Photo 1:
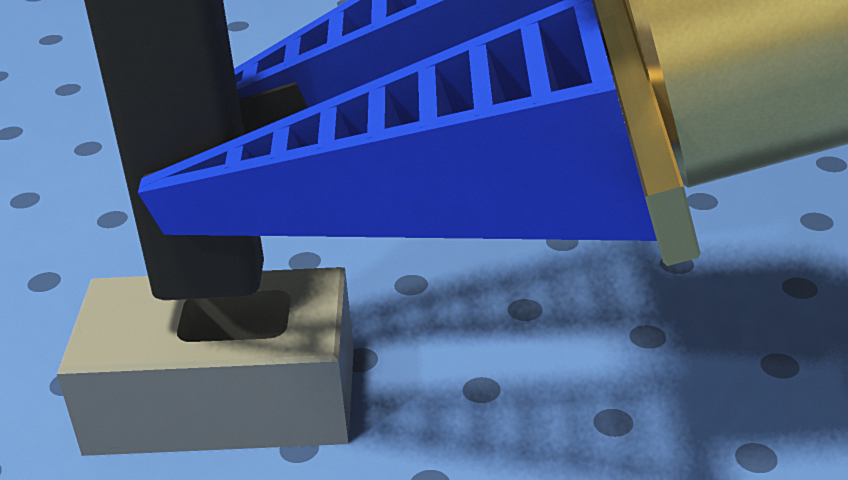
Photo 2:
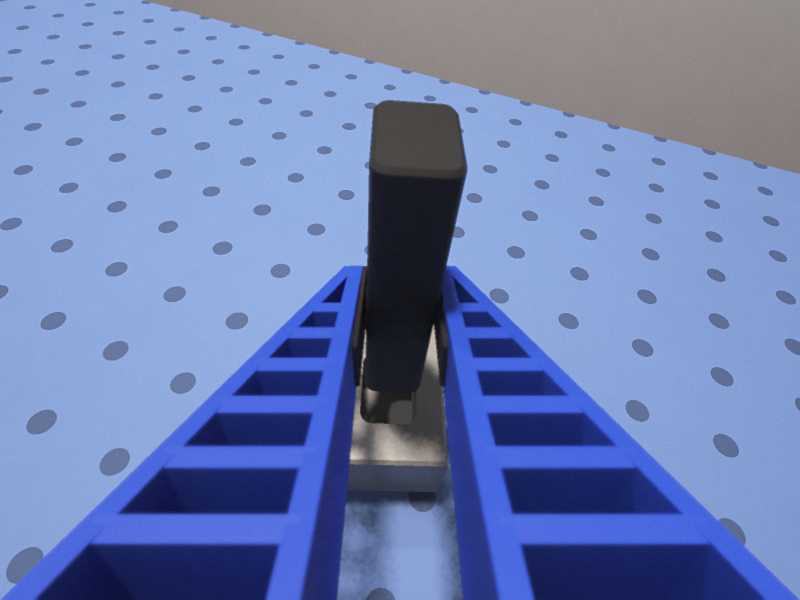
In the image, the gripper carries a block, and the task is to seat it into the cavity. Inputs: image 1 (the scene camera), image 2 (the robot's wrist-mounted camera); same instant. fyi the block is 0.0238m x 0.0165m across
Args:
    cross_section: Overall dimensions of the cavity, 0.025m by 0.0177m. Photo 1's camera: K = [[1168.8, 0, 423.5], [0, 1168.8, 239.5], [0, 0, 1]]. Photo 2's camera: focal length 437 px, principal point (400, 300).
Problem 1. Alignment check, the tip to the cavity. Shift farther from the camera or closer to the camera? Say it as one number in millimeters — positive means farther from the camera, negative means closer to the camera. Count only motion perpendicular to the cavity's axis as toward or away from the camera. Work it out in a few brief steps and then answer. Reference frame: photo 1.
Photo 1: tip at (209, 278), cavity at (234, 315)
Photo 2: tip at (393, 358), cavity at (388, 386)
Let g be the gap along the axis, d the offset away from photo 1's camera, and s the offset to the right in photo 1
s ≈ -4.0 mm
In photo 1 it looks 9.2 mm out along the axis: 0.79 g + 0.61 d + 0.01 s = 9.2
In photo 2 it looks 0.3 mm across the axis (right is positive): 0.95 d + 0.31 s = 0.3
Solving: g = 10.4 mm, d = 1.6 mm
So: -1.6
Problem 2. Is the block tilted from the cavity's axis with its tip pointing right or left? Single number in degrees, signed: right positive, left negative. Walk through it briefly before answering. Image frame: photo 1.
Tip at (209, 278)
50 mm back along its center line: (171, 79)
If it were straight, that would be at (171, 79)
The difference has a component of 0.0 px left
At about 5.09 px/mm, that's 0.0 / 5.09 = 0.0 mm
Its top leans asin(0.0 / 50) = 0° that way
So: 0
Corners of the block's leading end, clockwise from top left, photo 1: (166, 261), (261, 257), (254, 296), (155, 300)
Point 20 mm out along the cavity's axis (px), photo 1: (221, 244)
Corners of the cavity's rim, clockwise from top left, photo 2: (363, 352), (415, 354), (417, 424), (359, 422)
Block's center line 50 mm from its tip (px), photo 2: (406, 239)
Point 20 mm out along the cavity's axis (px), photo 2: (392, 353)
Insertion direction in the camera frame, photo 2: [-0.07, 0.63, 0.77]
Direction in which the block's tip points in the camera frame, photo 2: [-0.07, 0.63, 0.77]
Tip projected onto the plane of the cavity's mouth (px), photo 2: (391, 375)
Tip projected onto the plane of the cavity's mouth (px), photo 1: (216, 314)
